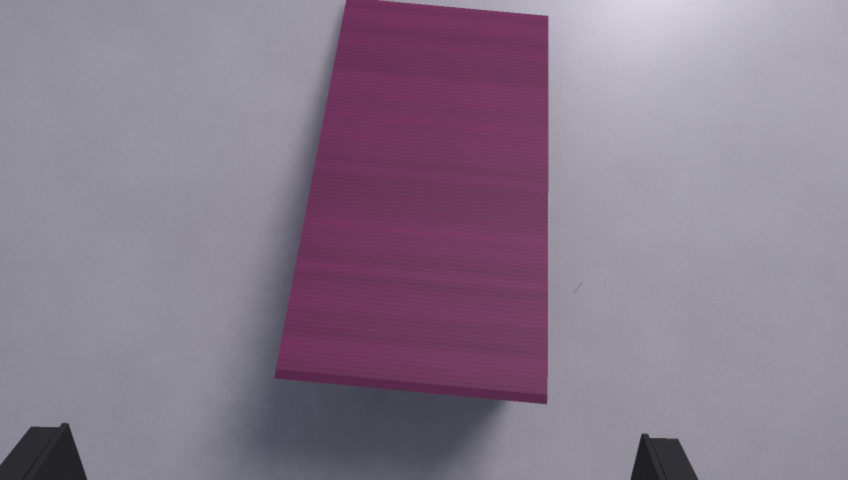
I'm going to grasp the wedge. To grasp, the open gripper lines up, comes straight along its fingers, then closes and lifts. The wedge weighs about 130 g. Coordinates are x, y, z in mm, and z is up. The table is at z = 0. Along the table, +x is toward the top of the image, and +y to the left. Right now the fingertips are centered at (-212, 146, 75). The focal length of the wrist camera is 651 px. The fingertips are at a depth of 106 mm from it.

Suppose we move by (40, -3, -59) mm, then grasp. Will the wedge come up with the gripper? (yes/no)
yes

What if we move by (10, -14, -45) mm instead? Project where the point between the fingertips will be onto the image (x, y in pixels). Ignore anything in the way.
(438, 378)

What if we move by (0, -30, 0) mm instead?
(545, 467)
